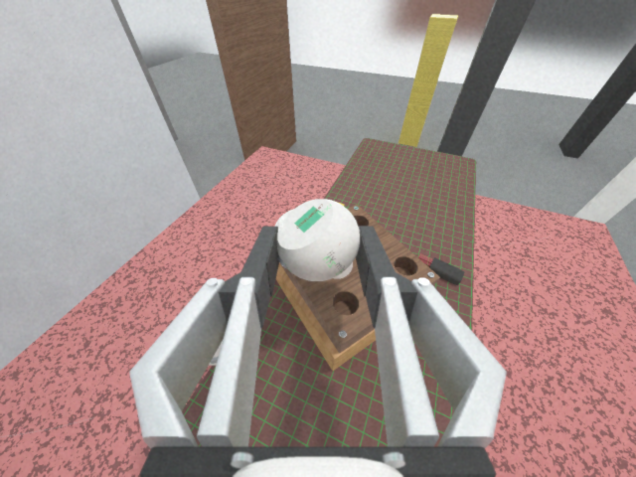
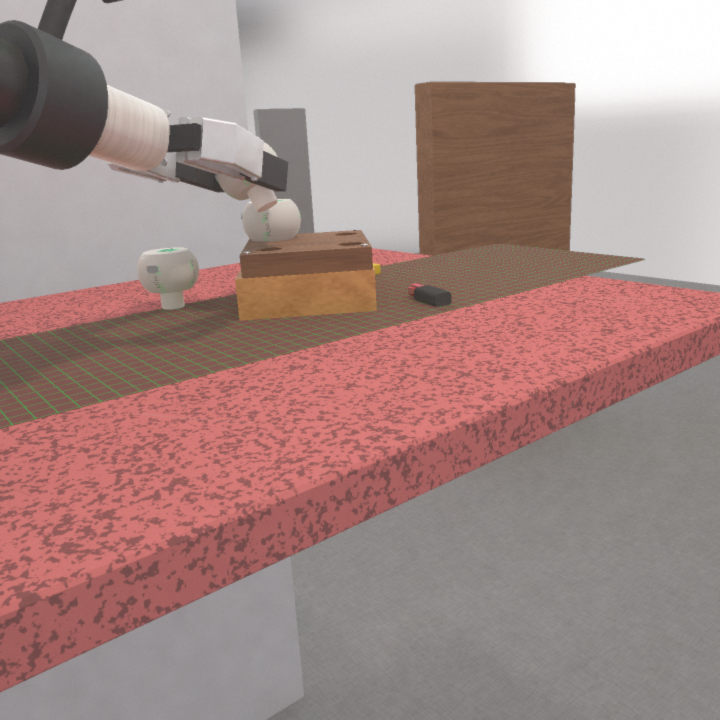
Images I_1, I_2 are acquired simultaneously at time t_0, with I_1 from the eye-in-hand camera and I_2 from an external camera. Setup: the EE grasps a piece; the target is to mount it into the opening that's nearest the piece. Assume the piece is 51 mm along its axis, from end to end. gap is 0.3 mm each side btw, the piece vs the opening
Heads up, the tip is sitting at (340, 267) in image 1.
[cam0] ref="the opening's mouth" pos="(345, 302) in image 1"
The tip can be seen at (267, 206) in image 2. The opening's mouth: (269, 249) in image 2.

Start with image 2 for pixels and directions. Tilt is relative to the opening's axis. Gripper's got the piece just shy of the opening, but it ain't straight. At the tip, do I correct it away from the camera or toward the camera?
Away
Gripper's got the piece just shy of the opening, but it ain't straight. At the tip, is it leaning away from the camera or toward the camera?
Toward
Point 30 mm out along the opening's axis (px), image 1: (349, 282)
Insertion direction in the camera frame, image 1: [0.00, 0.67, 0.74]
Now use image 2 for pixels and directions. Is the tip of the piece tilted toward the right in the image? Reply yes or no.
yes
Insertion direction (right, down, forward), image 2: [0.06, 0.95, 0.30]
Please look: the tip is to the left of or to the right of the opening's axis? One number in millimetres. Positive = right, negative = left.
1.6
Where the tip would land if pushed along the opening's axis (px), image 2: (271, 247)
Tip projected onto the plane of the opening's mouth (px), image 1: (337, 291)
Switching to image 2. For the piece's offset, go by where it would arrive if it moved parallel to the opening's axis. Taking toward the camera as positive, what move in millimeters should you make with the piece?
11.8 mm
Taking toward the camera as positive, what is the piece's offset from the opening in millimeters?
-11.8 mm
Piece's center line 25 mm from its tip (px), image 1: (324, 247)
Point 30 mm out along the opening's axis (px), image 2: (266, 212)
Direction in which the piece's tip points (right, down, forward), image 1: [0.49, 0.60, 0.64]
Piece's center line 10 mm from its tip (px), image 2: (261, 195)
